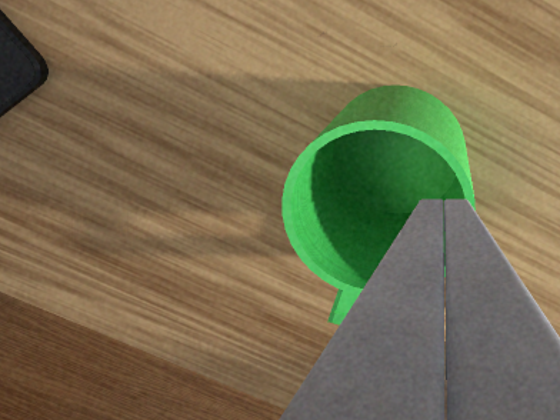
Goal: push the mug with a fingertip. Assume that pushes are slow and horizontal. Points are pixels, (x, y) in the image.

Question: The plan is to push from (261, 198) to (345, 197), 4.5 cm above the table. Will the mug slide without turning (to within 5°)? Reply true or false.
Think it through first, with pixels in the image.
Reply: In the image, it goes mostly right.
The center of mass is at (387, 185). Projected to the push's height, it's at (384, 193).
The push's line passes through the center of mass.
Pushing right, through the center of mass, slides it with almost no turn.
Answer: true
